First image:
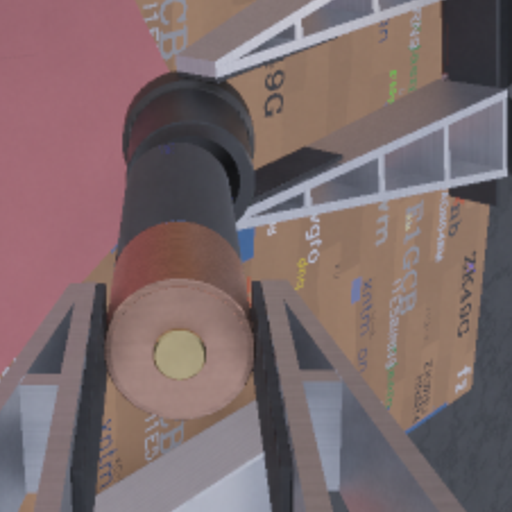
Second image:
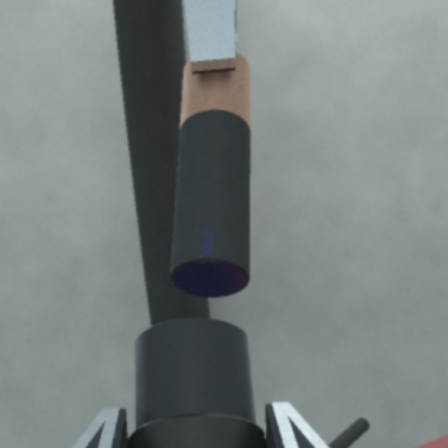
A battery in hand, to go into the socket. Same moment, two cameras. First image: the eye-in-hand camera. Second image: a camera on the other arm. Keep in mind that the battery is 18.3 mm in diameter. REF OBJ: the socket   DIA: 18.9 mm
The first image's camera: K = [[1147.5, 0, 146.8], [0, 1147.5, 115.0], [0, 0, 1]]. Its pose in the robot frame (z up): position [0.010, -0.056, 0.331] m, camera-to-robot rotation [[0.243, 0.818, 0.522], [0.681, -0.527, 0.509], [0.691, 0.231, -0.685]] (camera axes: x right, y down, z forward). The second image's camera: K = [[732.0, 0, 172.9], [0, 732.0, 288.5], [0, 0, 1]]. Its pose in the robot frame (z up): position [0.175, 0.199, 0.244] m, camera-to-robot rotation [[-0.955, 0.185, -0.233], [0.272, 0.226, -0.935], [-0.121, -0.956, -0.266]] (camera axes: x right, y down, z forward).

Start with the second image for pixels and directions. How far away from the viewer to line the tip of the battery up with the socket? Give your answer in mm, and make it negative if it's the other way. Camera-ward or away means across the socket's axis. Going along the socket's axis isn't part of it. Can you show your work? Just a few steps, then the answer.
The second image: leading end at (209, 280), socket at (191, 342)
The first image: leading end at (177, 192), socket at (190, 182)
Let g be the gap along the axis, d the offset away from the second image's camera, and s the offset to the right in the second image
s ≈ 5.0 mm
In the second image it looks 14.1 mm out along the axis: 0.91 g - 0.42 d + 0.01 s = 14.1
In the first image it looks -2.3 mm across the axis (right is positive): -1.0 d - 0.01 s = -2.3
Solving: g = 16.5 mm, d = 2.2 mm
Answer: -2.2
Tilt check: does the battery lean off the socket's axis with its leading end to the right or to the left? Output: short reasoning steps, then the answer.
Leading end at (209, 280)
50 mm back along its center line: (215, 114)
If it were straight, that would be at (198, 115)
The difference has a component of 17.5 px to the right
At about 3.81 px/mm, that's 17.5 / 3.81 = 4.6 mm
Its rear end leans asin(4.6 / 50) = 5° that way, so its leading end points to the left
Answer: Left
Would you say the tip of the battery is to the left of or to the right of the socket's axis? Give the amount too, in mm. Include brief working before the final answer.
Leading end at (209, 280), socket at (191, 342)
Gap along the axis ≈ 16.5 mm
Pushed straight in, it lands at (214, 345)
Its miss has a component of 22.9 px to the right
Scale that way ≈ 4.6 px/mm
Offset = 22.9 / 4.6 = 5.0 mm
Answer: 5.0 mm right
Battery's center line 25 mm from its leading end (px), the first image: (178, 240)
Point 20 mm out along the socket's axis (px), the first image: (192, 225)
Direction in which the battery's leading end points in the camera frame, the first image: [0.02, -0.23, 0.97]
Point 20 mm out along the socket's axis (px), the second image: (187, 263)
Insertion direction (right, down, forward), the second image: [0.04, 0.87, -0.49]
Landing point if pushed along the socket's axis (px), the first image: (176, 158)
